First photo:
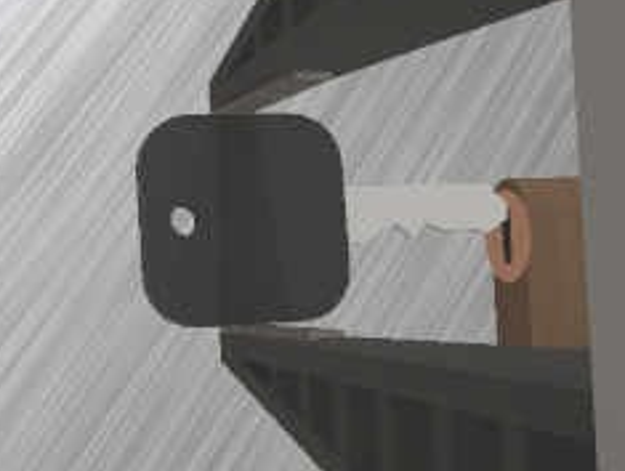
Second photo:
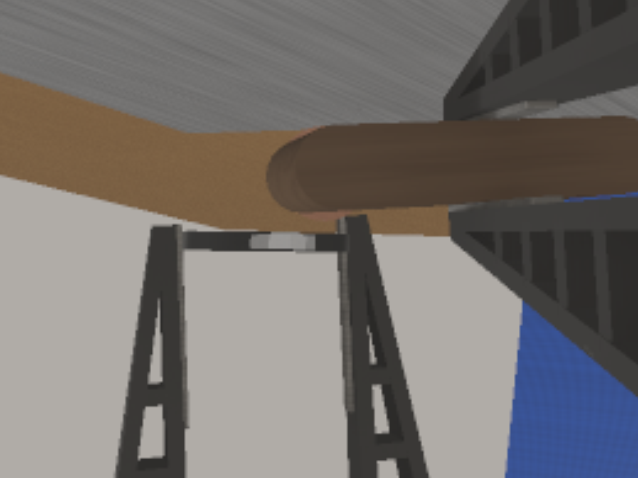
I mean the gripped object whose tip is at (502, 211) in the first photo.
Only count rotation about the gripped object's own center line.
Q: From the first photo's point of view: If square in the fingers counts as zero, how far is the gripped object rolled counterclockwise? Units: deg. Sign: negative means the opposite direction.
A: 4.3
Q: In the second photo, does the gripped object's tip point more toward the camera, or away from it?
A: Toward
